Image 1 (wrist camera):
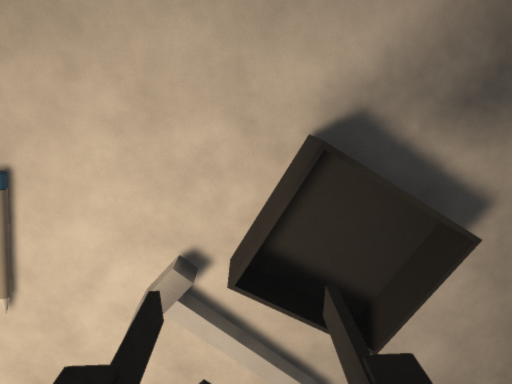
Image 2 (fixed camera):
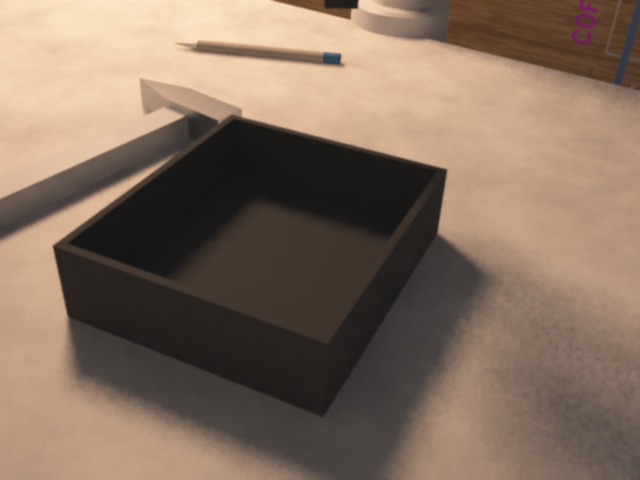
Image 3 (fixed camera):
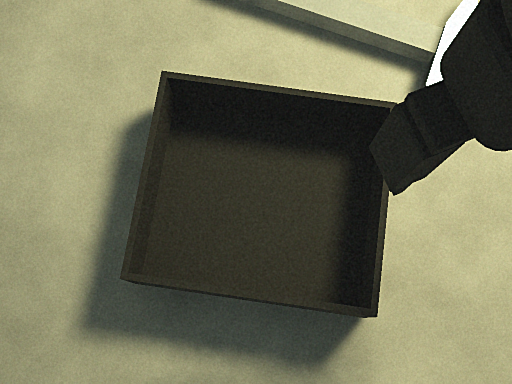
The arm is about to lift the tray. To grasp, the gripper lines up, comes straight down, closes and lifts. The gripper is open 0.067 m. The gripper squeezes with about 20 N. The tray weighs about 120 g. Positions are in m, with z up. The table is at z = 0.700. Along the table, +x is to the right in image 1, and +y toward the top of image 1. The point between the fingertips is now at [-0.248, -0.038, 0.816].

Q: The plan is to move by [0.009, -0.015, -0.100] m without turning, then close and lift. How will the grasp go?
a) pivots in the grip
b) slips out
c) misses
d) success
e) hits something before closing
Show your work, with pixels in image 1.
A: Open fingertips: [213, 230] and [297, 228]
Their height above the table: 0.017 m
Way in: clear.
The fingers overlap it by 0.023 m from their tips.
Width at the pads: 0.013 m
Once gripped, the pads press on it head-on.
Weight: about 120 g
Center of mass: [341, 246], 0.073 m horizontally from the middle of where it's gripped
The pads can hold that.
Answer: d

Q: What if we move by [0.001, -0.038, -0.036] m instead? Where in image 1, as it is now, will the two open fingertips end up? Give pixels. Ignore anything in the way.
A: [190, 313] and [303, 309]
